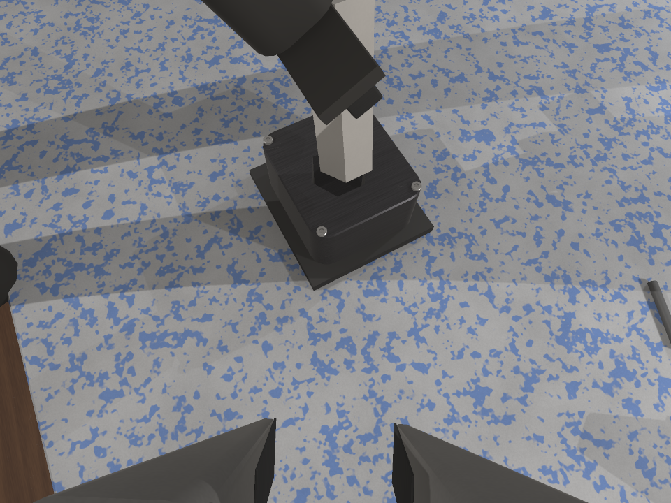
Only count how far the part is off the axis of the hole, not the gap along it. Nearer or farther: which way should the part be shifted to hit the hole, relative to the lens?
Farther
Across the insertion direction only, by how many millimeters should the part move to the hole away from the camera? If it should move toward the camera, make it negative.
+5.6 mm
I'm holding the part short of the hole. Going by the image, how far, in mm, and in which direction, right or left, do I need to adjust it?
4.3 mm, left
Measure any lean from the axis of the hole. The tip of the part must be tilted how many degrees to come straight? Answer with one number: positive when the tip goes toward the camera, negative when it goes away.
-6°
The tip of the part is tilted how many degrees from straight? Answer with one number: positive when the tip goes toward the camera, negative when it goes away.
+6°
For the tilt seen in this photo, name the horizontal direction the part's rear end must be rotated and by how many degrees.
Right, 5°
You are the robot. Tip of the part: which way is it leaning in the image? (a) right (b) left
a
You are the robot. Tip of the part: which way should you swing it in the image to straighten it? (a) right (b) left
b
